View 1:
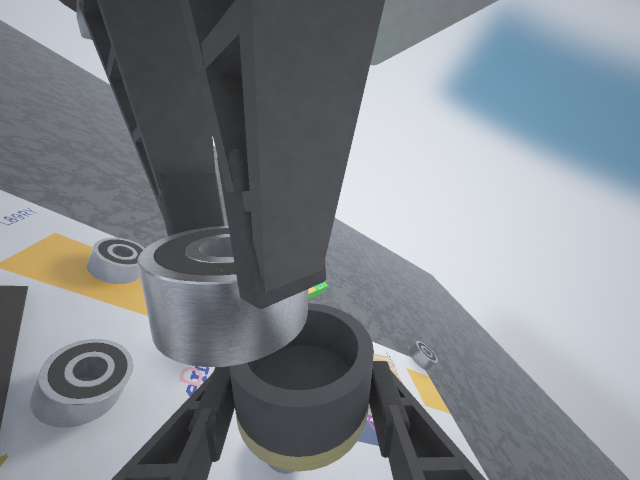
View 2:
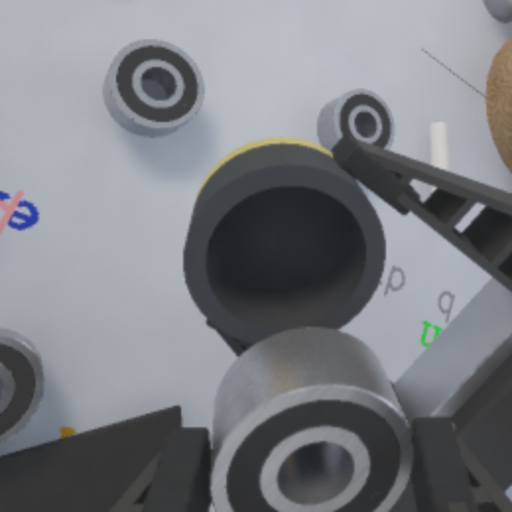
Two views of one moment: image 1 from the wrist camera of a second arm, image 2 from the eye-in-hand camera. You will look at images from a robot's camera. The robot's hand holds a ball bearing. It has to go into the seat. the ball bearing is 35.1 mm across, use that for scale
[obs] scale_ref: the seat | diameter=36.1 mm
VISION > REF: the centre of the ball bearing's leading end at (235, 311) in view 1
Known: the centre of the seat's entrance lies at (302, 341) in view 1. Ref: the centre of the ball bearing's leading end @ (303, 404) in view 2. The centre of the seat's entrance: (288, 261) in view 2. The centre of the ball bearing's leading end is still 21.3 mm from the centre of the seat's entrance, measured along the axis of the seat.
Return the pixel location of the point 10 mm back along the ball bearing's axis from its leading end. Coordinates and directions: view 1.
(233, 274)

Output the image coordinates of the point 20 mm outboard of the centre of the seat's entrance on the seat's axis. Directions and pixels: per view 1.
(301, 287)

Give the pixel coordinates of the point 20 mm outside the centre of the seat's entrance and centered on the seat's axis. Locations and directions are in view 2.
(297, 310)

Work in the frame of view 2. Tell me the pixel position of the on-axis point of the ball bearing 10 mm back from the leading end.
(310, 442)

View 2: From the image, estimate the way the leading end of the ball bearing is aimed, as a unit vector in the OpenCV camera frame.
[-0.21, -0.29, 0.93]

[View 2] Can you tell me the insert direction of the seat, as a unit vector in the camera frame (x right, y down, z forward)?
[-0.20, -0.32, 0.93]

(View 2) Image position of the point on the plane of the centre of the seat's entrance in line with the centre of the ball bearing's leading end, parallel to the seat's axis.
(293, 339)

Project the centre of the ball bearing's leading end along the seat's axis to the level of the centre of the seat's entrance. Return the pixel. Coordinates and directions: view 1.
(243, 378)

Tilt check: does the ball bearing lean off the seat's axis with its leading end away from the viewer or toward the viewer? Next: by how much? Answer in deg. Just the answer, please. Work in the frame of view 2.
2 deg away

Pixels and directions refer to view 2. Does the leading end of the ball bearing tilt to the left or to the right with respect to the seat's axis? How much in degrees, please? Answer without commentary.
1 deg left

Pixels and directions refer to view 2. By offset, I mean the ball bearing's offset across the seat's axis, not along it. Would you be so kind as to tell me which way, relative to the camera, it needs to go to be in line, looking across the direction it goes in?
Toward the camera

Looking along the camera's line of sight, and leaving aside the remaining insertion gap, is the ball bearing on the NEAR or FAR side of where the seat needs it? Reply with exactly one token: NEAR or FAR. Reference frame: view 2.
FAR

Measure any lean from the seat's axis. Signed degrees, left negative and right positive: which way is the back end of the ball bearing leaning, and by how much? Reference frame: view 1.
+2°

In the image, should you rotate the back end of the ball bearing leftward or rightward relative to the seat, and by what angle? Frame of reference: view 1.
Leftward, 2°
